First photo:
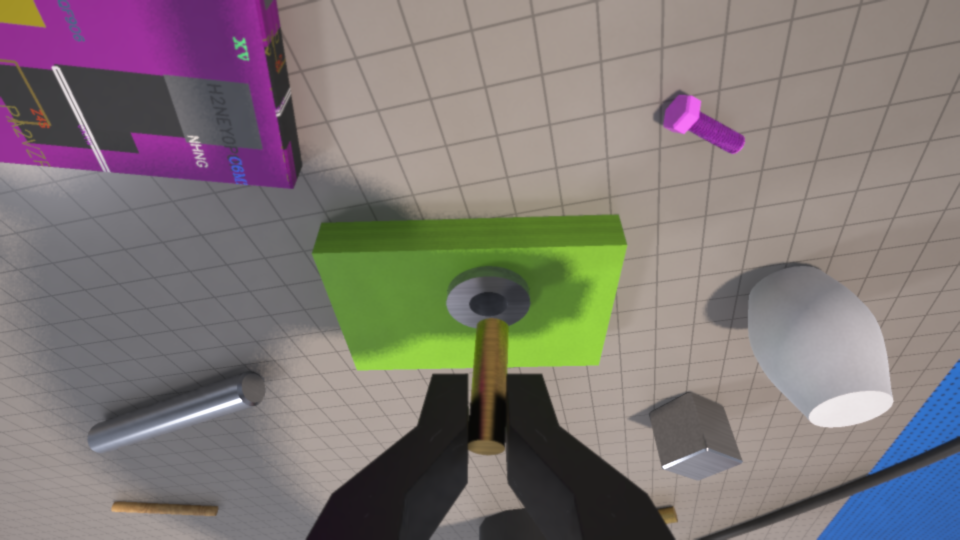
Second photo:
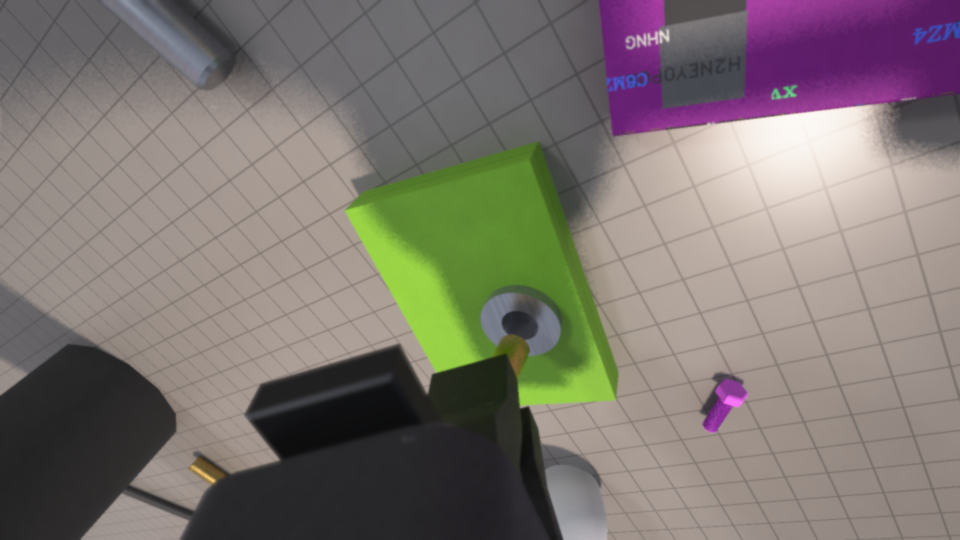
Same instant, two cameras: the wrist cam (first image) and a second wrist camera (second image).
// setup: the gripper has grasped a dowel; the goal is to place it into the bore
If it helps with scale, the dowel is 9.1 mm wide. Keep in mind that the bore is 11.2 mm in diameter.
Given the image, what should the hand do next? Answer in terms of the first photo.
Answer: Tilt the dowel's back end 4 degrees right and 3 degrees towards the camera, pivoting on its leading end. Shift the dowel 1 mm left. Then push it straight in.
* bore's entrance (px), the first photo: (488, 304)
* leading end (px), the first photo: (492, 327)
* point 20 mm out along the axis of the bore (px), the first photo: (489, 363)
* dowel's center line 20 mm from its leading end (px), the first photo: (488, 393)
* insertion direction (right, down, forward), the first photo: [0.00, -0.73, 0.68]
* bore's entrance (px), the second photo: (519, 325)
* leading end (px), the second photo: (514, 347)
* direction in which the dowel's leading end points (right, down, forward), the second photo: [0.34, -0.52, 0.79]
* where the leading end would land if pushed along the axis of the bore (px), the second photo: (520, 328)
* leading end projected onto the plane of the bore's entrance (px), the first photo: (492, 304)
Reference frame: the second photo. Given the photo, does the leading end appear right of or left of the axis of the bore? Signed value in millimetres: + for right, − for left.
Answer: 1
